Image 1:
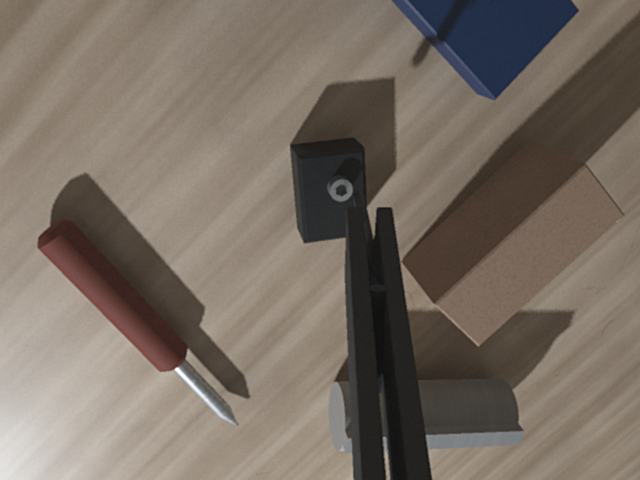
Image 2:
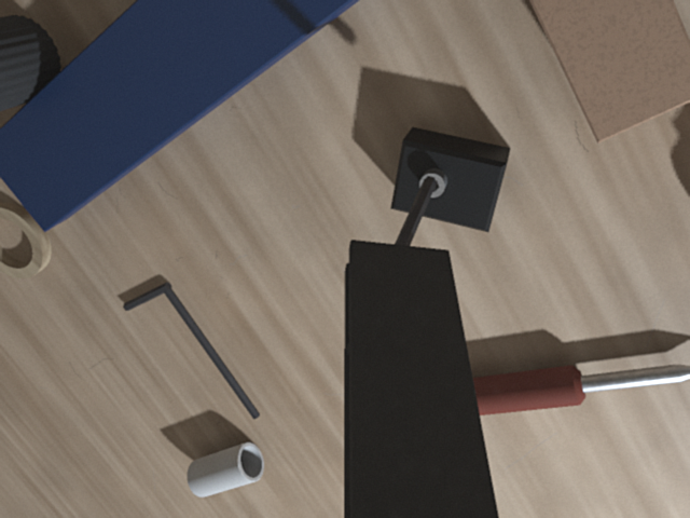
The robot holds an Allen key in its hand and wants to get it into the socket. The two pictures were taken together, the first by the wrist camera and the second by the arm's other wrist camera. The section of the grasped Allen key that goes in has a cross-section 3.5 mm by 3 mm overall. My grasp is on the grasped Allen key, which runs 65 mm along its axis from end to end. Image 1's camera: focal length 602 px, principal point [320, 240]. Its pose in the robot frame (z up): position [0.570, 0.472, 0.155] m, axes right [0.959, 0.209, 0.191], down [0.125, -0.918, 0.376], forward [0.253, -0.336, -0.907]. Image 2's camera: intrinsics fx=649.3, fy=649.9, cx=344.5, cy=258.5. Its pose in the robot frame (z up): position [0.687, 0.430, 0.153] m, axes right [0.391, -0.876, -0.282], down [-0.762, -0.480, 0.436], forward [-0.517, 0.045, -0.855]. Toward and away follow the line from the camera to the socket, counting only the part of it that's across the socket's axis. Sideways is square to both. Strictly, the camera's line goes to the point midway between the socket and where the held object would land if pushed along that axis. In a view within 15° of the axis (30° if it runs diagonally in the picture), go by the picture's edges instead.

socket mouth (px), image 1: [341, 190]
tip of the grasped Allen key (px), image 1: [358, 195]
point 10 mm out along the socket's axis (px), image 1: [349, 201]
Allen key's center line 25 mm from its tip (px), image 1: [364, 225]
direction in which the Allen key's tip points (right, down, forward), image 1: [0.00, -0.38, 0.93]
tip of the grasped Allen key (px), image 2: [430, 180]
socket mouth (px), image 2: [432, 185]
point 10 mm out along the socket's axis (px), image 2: [425, 198]
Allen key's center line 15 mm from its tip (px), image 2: [416, 211]
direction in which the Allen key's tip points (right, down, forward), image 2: [0.32, -0.59, 0.74]
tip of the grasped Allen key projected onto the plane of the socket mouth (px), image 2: [434, 173]
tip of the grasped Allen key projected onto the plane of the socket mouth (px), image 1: [353, 188]
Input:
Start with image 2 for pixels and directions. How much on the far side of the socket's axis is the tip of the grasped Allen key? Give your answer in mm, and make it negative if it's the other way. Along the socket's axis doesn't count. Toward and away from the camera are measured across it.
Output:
-3
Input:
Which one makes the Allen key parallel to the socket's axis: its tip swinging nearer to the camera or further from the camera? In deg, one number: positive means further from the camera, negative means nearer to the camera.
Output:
10.9
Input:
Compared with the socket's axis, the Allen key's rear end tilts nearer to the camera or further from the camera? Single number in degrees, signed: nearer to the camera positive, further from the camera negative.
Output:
-10.9
